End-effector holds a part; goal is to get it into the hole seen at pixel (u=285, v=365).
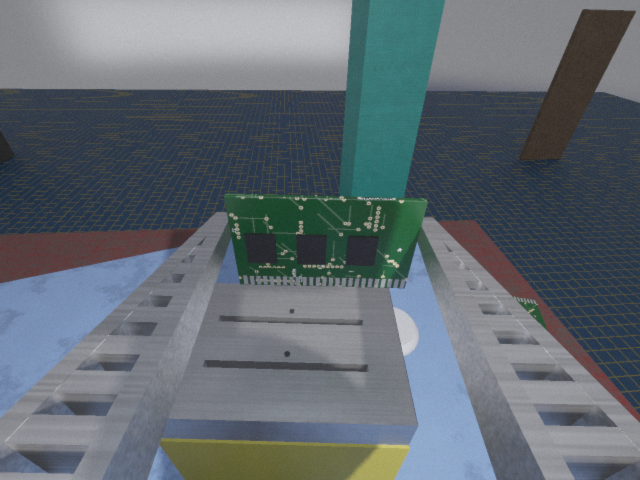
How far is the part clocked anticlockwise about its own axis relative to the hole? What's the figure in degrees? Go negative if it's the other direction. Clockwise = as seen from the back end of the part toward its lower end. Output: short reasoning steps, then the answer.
Across its lower end, its midline runs from (242, 283) to (402, 286)
Matched to the hole, that would run from (242, 282) to (402, 287)
So it's rolled about 0°
Final answer: 0
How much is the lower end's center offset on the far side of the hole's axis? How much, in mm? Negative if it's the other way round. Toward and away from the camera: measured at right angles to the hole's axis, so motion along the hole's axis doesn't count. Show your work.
Lower end at (322, 285), hole at (285, 365)
Gap along the axis ≈ 21.0 mm
Pushed straight in, it lands at (320, 327)
Its miss has a component of 37.5 px further from the camera
Scale that way ≈ 2.59 px/mm
Offset = 37.5 / 2.59 = 14.5 mm
Final answer: 14.5
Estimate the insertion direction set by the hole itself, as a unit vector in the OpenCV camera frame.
[-0.02, 0.79, 0.62]
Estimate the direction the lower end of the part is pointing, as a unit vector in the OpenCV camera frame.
[-0.02, 0.79, 0.62]
